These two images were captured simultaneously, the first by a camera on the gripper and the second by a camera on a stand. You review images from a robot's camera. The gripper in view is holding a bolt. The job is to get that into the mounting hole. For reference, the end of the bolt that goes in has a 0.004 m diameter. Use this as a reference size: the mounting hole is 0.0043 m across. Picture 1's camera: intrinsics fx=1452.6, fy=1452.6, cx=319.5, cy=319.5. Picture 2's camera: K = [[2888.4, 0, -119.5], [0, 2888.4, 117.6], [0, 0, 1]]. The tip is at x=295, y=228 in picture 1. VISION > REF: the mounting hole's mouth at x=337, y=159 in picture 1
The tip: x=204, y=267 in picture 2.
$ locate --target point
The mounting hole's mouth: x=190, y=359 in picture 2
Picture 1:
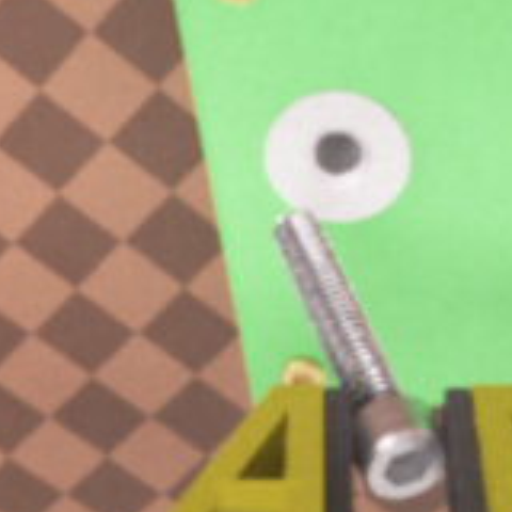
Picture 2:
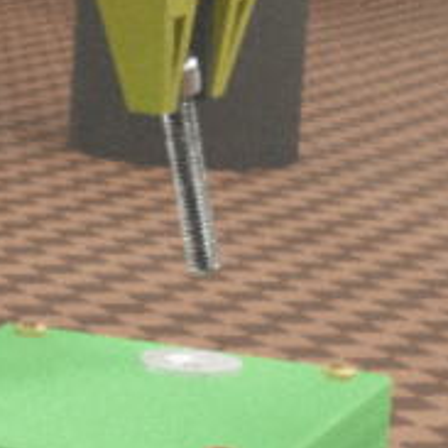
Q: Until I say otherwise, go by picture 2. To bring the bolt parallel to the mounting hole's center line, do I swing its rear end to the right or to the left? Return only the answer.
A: right
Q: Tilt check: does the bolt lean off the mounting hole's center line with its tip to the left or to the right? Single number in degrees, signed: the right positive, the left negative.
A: 12
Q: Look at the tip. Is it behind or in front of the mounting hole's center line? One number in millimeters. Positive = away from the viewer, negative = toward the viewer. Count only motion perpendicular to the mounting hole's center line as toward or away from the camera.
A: 2.7
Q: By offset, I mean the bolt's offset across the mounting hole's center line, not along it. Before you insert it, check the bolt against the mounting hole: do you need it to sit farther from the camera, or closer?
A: Closer
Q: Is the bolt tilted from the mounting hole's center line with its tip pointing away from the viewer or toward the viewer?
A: away
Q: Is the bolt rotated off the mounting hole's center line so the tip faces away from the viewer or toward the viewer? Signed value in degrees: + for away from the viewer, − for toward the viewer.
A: 16
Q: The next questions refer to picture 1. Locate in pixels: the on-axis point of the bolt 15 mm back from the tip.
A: x=349, y=345
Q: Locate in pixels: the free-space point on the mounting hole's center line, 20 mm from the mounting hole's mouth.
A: x=323, y=288
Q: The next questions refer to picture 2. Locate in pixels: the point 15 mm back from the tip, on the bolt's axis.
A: x=186, y=157
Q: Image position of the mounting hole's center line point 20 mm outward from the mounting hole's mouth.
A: x=201, y=199
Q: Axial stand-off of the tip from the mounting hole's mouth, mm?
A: 11.2 mm
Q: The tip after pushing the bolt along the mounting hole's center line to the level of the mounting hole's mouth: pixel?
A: x=198, y=355
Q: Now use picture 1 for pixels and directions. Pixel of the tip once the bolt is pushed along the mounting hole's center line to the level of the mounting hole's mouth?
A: x=304, y=160
